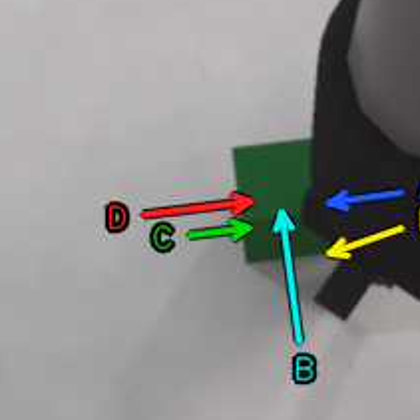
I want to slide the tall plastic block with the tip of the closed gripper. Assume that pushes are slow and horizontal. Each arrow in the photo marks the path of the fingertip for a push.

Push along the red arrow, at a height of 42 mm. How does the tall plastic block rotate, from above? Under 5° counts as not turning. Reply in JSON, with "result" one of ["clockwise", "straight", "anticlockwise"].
{"result": "straight"}

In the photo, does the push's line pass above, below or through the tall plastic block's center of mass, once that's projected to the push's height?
Through it

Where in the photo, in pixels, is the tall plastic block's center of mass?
(297, 202)

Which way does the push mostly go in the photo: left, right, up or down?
right
